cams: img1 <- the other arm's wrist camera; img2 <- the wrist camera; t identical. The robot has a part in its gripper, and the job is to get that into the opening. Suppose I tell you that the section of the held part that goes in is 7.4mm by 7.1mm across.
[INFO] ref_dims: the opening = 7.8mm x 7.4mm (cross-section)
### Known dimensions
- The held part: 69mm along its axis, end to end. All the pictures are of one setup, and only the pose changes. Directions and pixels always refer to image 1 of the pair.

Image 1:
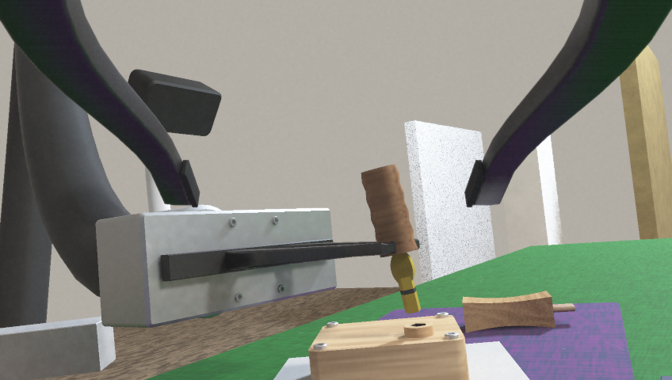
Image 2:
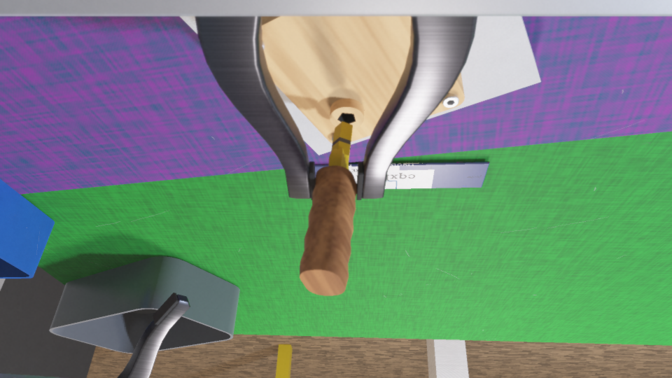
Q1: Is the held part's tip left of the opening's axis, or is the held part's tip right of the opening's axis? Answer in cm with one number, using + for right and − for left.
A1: -0.17
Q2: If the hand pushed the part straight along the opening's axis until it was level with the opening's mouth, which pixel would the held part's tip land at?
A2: (414, 325)
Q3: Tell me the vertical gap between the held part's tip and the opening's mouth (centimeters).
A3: 0.63

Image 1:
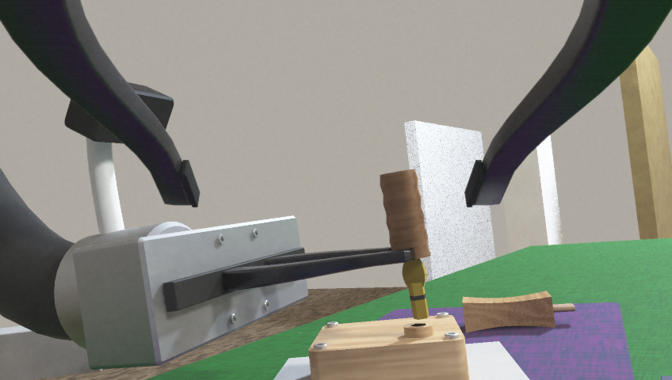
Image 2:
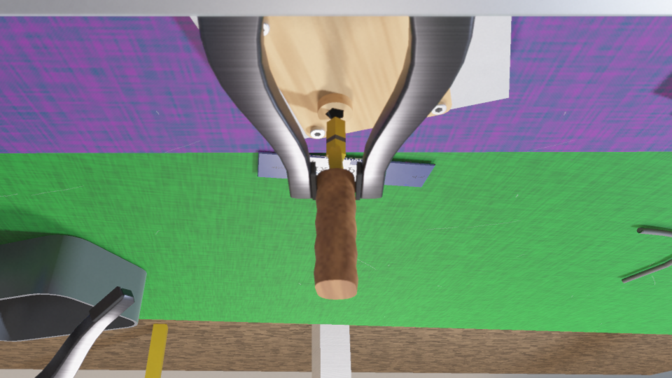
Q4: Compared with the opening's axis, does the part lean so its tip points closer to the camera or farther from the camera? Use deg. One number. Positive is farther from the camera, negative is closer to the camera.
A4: 1
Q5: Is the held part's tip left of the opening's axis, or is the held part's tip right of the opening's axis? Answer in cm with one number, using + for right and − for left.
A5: 0.18
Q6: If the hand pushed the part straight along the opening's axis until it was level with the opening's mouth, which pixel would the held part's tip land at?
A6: (422, 324)
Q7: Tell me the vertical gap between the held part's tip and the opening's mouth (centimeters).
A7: 0.31

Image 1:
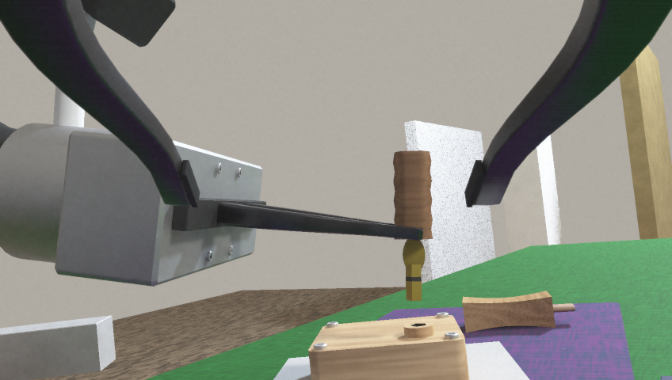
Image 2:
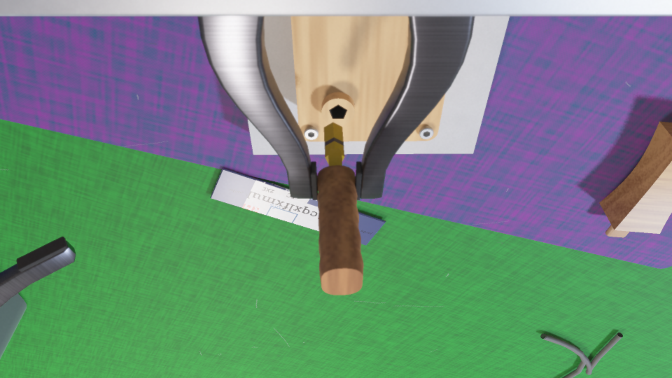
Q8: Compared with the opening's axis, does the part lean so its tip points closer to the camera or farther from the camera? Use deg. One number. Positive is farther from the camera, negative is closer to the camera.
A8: -2
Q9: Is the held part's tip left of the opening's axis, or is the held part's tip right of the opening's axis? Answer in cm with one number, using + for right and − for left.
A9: -0.05
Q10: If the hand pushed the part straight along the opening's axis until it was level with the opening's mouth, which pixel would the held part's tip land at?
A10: (417, 325)
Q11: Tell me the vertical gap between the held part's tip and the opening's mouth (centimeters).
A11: 1.19

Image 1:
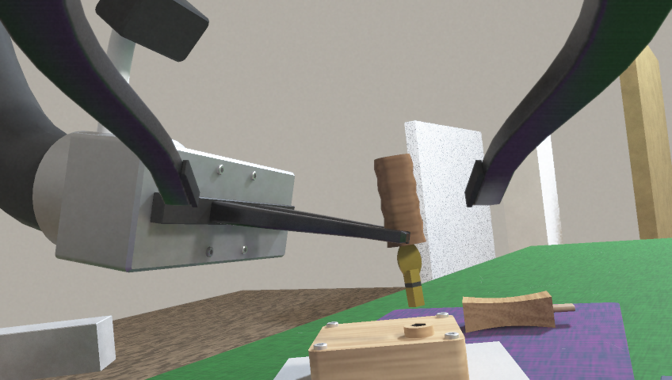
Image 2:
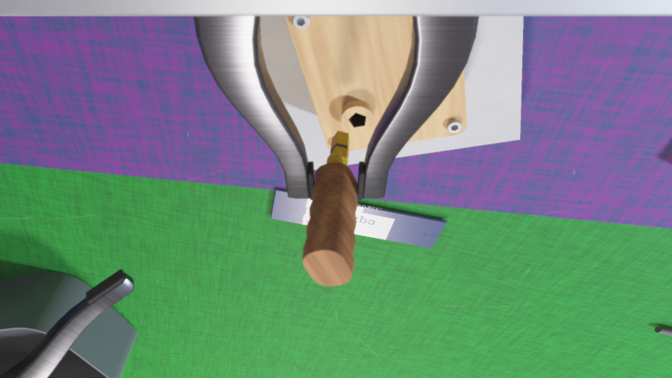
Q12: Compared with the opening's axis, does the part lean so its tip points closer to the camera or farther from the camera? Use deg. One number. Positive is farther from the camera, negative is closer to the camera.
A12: 0
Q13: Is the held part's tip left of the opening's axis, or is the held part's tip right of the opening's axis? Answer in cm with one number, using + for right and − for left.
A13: 0.03
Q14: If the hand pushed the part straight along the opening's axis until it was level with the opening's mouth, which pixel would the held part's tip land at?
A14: (419, 327)
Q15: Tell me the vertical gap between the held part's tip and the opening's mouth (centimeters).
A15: 1.00

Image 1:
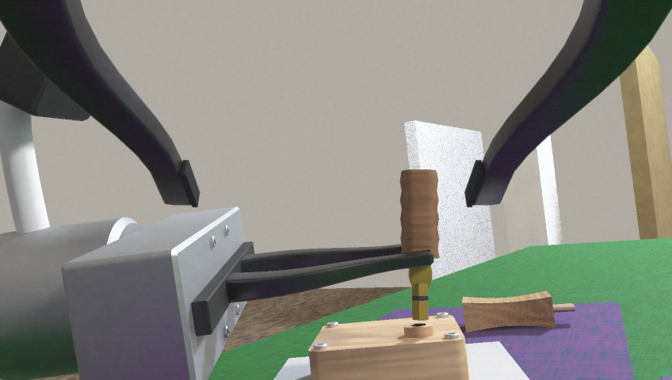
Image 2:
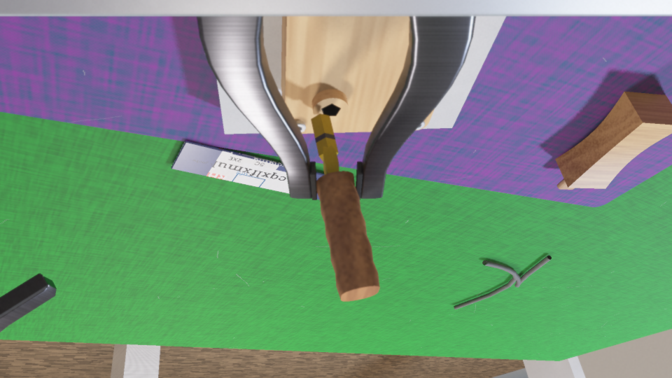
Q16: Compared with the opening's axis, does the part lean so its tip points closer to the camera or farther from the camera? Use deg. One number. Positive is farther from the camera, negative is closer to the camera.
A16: -5
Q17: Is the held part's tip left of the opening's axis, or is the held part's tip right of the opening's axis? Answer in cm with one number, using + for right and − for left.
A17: 0.13
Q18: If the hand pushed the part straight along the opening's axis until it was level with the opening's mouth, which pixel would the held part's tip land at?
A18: (421, 326)
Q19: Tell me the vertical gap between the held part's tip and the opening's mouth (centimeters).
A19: 0.30

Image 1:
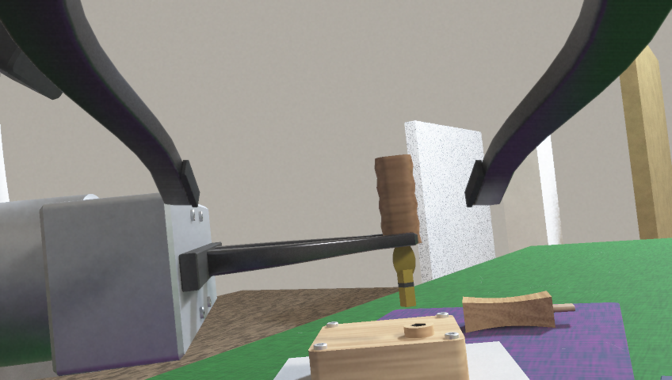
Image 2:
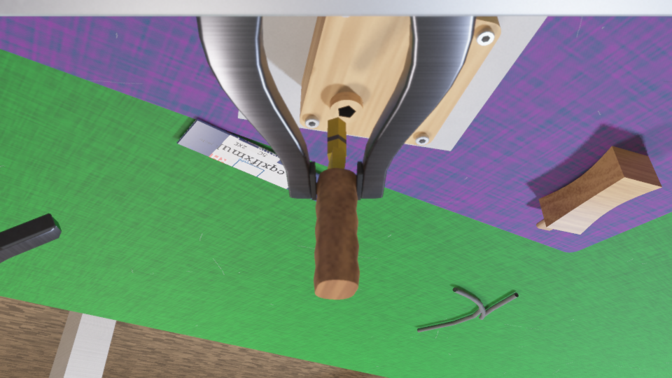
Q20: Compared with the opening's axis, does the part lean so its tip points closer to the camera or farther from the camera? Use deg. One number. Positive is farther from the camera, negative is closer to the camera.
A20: 0
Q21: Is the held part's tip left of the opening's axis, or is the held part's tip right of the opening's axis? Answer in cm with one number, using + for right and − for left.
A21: -0.34
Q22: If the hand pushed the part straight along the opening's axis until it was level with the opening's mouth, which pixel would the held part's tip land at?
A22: (411, 327)
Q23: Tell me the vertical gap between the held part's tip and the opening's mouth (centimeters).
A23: 1.00
